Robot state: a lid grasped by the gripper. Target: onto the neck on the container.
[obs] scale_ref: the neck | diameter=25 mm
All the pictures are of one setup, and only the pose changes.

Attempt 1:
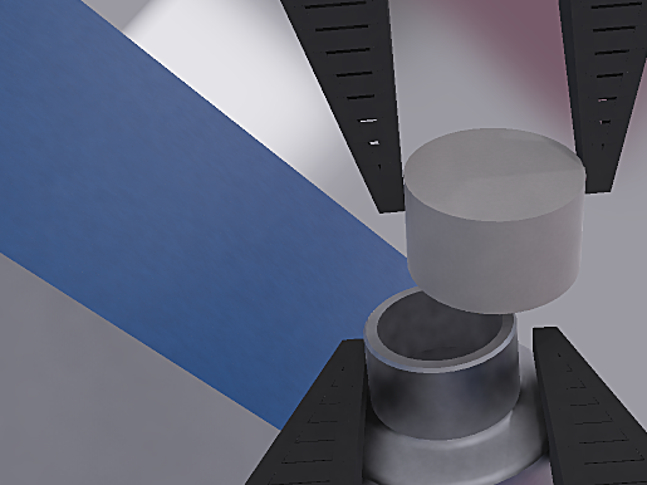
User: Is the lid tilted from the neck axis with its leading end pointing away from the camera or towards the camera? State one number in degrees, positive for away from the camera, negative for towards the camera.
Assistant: 7
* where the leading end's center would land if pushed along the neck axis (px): x=494, y=274

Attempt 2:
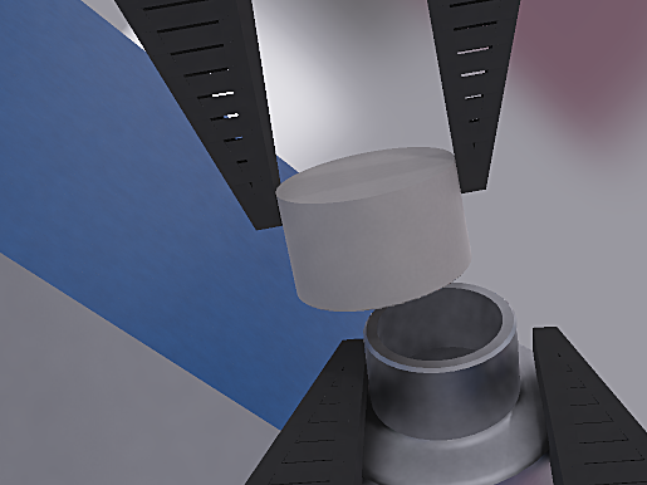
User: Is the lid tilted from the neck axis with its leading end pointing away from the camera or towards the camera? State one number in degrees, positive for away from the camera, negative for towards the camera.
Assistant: -9
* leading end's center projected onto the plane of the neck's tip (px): x=387, y=292

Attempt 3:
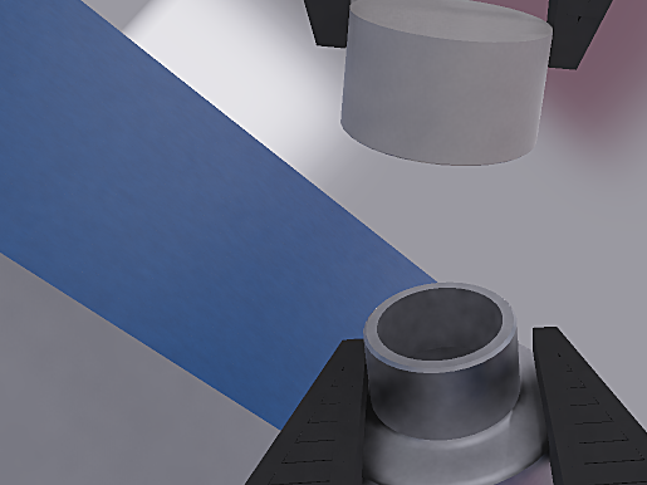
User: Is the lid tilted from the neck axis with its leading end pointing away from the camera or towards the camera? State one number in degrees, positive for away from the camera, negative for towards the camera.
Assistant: -1
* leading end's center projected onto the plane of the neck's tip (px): x=453, y=307

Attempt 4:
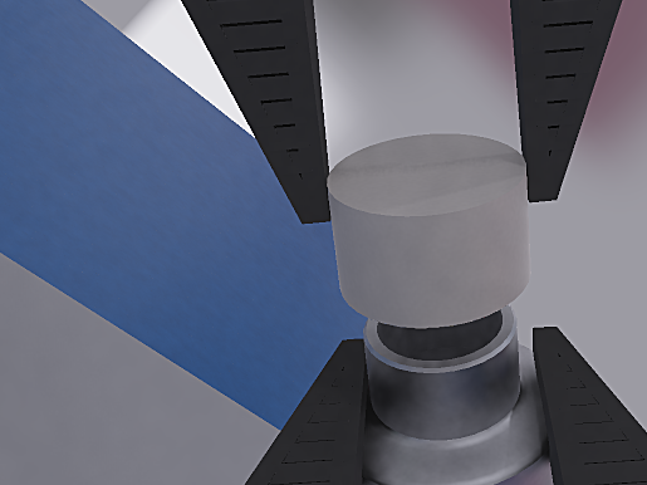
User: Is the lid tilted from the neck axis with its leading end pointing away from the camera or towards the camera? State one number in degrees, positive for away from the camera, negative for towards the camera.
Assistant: 0
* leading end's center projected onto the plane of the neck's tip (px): x=439, y=321

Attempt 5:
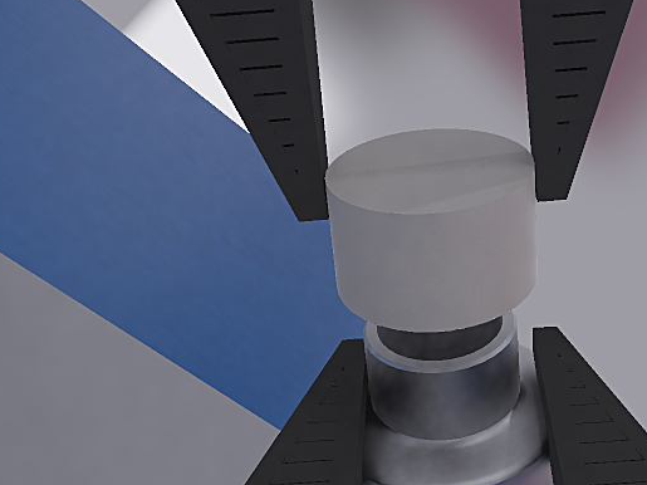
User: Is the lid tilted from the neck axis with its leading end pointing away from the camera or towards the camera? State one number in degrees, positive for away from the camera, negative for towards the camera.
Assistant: 0
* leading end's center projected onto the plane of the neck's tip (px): x=443, y=341

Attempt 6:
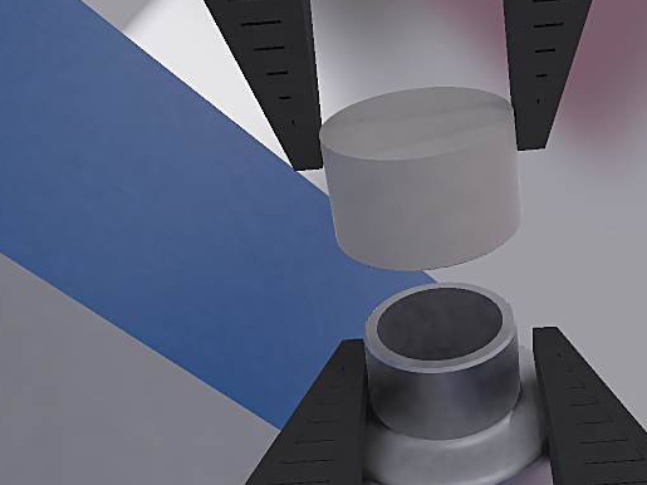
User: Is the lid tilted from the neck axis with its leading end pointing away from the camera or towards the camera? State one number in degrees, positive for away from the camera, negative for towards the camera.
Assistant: 0
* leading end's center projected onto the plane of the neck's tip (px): x=436, y=304
